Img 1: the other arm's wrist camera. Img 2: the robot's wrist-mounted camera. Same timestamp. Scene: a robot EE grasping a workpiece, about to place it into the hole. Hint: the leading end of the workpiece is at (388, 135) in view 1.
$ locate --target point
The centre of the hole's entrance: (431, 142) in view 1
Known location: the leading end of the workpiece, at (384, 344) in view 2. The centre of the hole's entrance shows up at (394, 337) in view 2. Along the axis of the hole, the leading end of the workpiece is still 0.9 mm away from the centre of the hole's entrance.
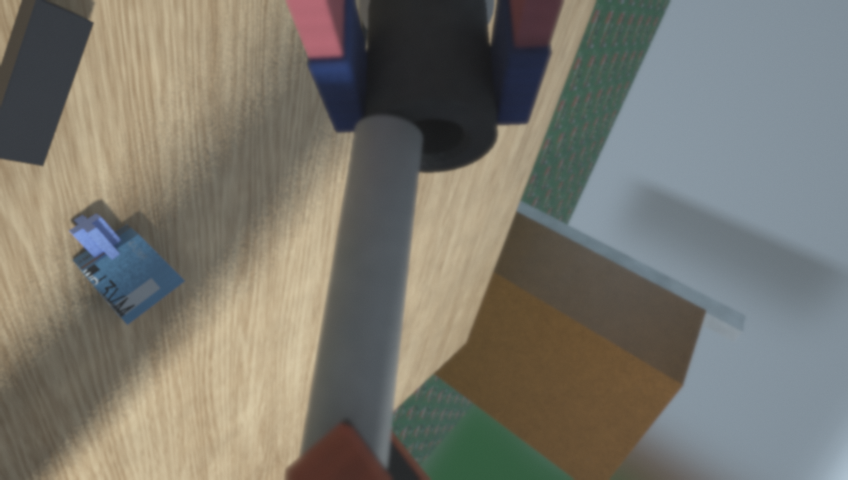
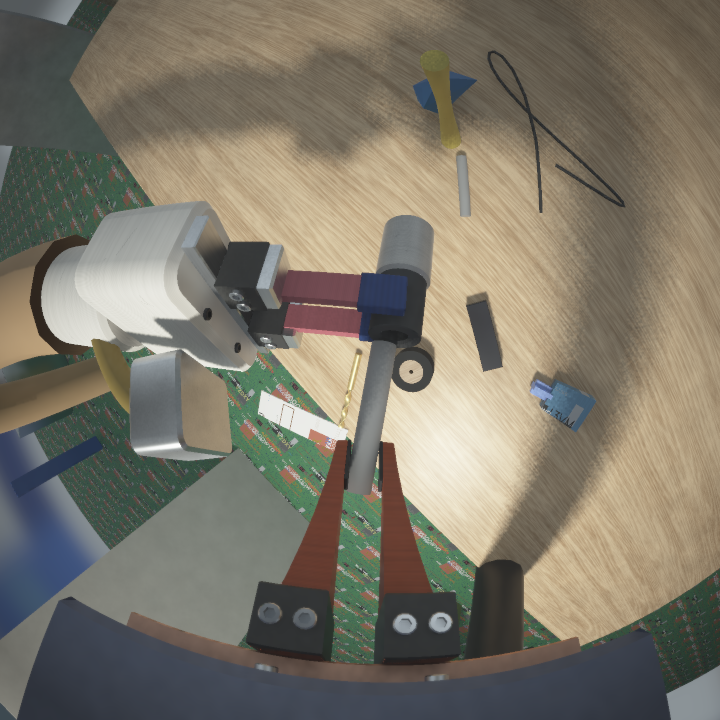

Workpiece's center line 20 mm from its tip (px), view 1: (371, 259)
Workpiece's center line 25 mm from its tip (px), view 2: (373, 404)
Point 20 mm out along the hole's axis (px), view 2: (387, 385)
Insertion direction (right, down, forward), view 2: [0.17, -0.93, 0.33]
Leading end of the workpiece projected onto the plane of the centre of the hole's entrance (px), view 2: (384, 342)
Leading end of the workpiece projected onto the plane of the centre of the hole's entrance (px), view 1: (388, 130)

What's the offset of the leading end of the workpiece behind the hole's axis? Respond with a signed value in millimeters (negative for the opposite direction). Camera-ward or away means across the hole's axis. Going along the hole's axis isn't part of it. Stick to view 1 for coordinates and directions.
-3.4

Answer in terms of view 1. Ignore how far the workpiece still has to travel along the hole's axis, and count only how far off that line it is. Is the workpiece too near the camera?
Yes

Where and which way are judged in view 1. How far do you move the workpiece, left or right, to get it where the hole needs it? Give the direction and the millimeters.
6.7 mm right

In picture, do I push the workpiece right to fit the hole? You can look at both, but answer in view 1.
Yes

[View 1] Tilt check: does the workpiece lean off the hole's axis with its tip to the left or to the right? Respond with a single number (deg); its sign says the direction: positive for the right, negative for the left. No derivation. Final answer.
7

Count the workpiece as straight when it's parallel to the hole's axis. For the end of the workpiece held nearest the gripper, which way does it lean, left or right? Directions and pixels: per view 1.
left

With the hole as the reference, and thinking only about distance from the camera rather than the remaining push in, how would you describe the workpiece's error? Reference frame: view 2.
Further from the camera than the target

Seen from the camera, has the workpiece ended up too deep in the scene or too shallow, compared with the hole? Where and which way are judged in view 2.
Too deep
